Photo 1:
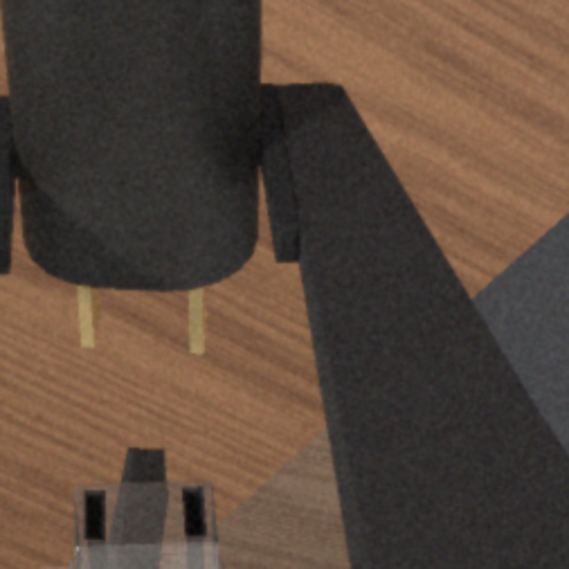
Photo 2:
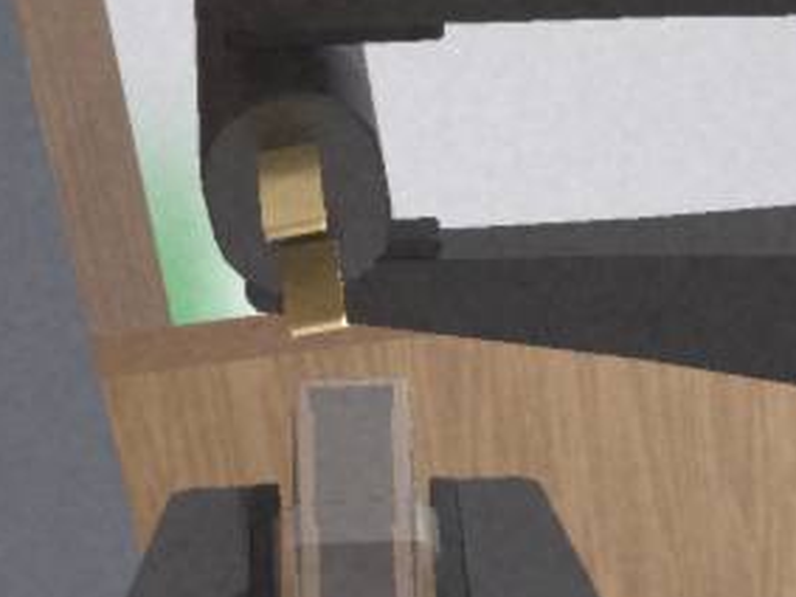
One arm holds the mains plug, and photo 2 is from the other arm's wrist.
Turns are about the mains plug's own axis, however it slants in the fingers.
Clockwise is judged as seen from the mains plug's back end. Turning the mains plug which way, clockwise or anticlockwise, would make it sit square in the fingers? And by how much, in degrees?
Anticlockwise, 7.7°

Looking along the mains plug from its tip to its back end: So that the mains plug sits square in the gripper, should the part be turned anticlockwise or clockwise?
Clockwise
